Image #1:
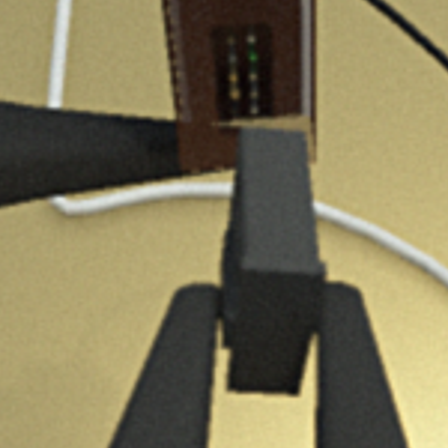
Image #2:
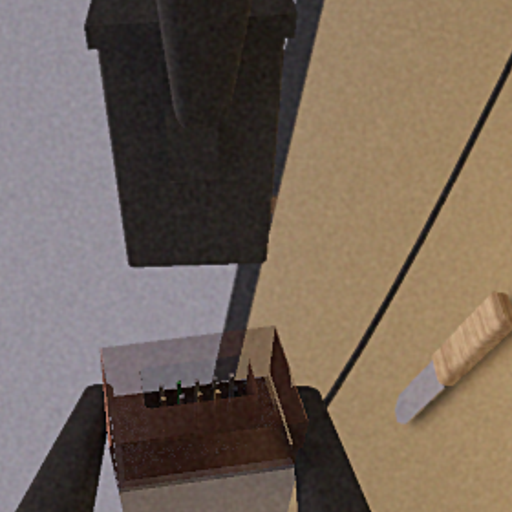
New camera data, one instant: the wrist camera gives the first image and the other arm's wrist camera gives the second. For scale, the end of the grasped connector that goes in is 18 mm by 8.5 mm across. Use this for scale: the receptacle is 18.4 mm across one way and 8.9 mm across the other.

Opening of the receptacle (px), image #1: [243, 82]
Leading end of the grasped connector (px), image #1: [264, 186]
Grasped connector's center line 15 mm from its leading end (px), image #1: [268, 260]
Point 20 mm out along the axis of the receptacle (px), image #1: [247, 164]
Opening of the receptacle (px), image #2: [198, 380]
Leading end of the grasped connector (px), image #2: [196, 246]
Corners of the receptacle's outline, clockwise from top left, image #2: [139, 368], [247, 354], [259, 393], [145, 409]
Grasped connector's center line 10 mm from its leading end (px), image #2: [194, 176]
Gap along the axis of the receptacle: 24.6 mm
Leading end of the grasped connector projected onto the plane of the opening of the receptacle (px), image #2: [198, 371]
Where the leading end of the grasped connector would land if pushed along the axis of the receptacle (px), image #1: [258, 83]
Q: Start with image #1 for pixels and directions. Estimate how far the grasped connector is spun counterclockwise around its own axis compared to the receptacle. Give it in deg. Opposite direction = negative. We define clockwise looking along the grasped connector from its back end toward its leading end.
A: -9
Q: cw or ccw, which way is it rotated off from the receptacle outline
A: cw
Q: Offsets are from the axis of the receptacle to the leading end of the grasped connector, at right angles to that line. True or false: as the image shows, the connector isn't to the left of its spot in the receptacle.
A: True
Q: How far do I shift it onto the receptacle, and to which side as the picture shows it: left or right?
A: 2.1 mm to the left
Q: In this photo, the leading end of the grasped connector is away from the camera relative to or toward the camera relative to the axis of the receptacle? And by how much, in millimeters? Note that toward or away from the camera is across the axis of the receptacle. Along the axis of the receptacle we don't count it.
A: 0.4 mm away
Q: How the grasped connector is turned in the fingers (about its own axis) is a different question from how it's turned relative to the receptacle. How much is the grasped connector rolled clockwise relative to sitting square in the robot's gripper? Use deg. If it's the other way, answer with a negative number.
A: +9
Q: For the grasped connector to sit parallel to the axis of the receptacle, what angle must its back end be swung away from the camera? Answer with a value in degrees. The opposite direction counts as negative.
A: +1
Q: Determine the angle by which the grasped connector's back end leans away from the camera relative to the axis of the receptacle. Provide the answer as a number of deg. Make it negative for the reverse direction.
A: -1
